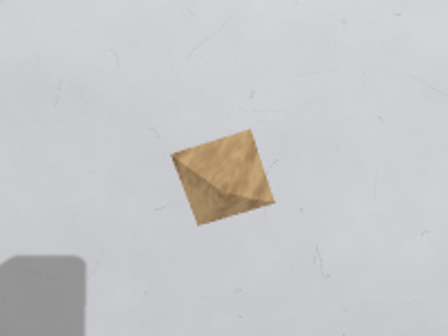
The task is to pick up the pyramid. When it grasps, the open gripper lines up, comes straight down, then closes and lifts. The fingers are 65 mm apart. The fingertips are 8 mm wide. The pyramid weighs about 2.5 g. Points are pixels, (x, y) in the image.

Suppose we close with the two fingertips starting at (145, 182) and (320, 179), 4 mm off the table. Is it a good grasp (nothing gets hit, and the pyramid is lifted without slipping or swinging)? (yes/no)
no
